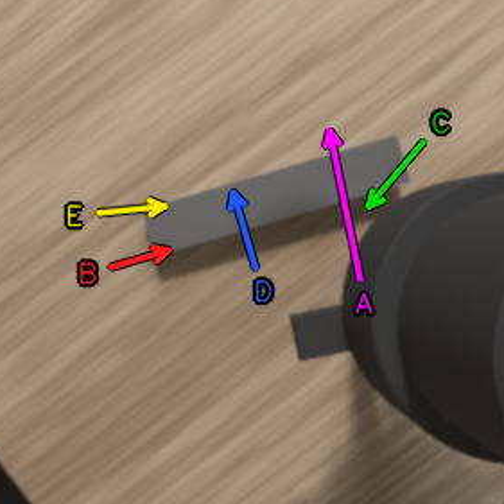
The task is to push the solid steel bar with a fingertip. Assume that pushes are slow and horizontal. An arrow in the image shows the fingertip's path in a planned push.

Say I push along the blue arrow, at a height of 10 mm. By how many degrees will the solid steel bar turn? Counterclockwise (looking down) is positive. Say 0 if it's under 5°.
-20
